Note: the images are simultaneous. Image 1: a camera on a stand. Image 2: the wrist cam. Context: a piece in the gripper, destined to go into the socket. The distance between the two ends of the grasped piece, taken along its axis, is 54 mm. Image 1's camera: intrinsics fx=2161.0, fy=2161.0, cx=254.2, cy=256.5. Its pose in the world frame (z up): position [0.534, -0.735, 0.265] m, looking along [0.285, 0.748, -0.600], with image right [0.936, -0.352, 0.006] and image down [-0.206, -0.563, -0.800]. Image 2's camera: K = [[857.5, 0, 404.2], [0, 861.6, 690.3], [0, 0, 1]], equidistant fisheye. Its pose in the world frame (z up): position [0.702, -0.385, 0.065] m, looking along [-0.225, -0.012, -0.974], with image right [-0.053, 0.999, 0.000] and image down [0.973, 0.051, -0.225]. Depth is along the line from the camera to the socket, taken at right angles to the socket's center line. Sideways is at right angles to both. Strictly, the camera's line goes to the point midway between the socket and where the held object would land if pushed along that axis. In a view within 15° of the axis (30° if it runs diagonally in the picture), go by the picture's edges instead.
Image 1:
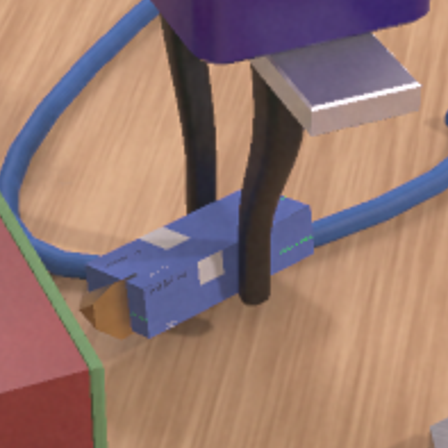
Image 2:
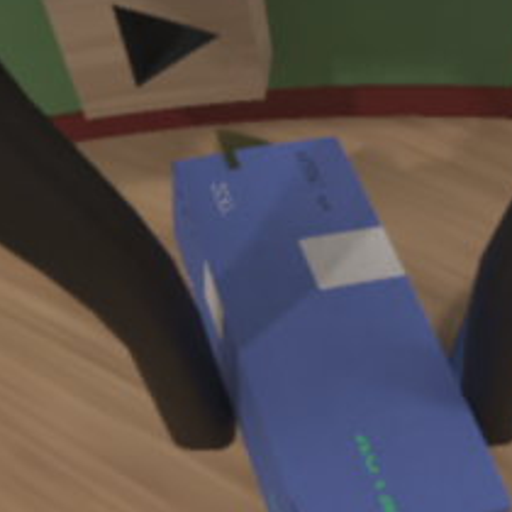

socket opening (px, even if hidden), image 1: (48, 323)
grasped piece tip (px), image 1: (89, 314)
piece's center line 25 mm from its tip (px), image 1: (181, 268)
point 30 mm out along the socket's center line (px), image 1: (193, 286)
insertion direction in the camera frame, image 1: [-0.92, 0.24, -0.32]
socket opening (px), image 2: (155, 43)
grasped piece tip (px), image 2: (235, 144)
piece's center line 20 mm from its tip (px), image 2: (285, 263)
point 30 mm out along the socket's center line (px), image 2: (104, 213)
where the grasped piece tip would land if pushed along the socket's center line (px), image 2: (246, 86)
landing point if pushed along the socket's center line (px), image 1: (34, 329)
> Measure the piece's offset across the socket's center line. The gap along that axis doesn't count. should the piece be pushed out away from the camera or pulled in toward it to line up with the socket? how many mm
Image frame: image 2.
pulled in toward the camera, 4 mm
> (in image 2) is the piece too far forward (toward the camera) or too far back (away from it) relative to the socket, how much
too far back, 4 mm
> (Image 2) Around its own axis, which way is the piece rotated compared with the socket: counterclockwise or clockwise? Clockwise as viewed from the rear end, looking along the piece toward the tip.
clockwise
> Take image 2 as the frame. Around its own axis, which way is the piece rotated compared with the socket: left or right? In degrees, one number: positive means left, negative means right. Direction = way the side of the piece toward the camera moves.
-11
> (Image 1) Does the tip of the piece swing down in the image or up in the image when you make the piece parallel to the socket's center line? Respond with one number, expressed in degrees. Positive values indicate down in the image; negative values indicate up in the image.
-10
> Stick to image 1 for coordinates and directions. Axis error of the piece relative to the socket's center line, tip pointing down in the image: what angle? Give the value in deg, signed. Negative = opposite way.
10
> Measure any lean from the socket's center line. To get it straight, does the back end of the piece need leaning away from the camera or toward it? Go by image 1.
Toward the camera
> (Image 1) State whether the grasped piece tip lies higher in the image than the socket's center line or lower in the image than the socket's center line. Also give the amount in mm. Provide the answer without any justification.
0 mm
